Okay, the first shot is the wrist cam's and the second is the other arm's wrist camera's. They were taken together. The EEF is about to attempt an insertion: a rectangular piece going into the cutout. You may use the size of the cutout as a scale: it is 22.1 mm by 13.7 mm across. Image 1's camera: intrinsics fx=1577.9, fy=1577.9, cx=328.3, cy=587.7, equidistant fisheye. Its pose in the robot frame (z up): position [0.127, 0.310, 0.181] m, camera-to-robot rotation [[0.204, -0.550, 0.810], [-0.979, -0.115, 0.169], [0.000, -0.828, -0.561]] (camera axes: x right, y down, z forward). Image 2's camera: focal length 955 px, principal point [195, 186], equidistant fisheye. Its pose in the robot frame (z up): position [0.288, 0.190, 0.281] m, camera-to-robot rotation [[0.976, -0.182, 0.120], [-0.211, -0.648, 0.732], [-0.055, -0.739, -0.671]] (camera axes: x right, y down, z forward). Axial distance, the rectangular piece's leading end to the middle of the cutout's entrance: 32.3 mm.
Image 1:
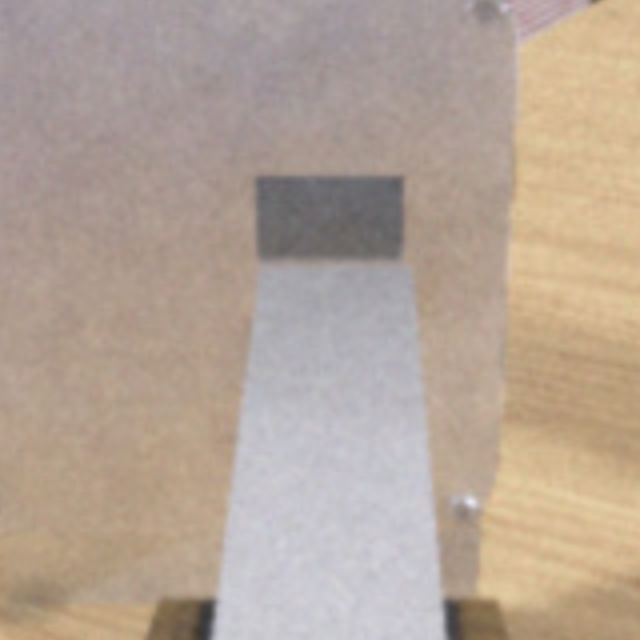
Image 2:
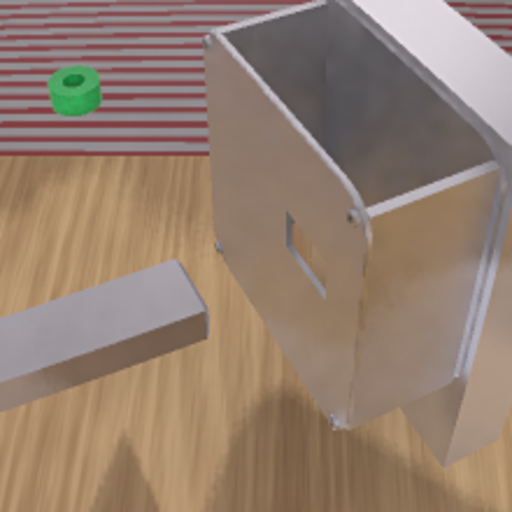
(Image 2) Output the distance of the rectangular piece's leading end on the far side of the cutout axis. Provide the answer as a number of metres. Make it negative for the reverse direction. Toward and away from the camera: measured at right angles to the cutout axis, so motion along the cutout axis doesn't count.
-0.0010

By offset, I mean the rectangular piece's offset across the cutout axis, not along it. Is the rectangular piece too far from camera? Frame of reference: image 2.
No
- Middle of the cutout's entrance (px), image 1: [329, 219]
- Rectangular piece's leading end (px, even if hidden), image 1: [335, 301]
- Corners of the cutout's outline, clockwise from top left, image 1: [254, 176], [405, 176], [403, 261], [256, 261]
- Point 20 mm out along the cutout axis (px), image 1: [329, 270]
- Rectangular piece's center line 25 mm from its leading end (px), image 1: [334, 387]
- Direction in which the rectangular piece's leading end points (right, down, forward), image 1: [0.01, -0.56, 0.83]
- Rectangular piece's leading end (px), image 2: [195, 296]
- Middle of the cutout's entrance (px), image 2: [305, 254]
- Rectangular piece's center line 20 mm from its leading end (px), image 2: [122, 322]
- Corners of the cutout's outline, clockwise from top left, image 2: [286, 210], [327, 264], [325, 299], [286, 246]
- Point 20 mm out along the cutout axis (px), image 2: [237, 280]
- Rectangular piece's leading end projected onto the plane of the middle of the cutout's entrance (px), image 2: [307, 254]
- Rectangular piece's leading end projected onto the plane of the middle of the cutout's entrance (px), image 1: [335, 214]

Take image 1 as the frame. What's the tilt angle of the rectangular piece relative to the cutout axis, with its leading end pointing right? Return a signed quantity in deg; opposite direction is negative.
1
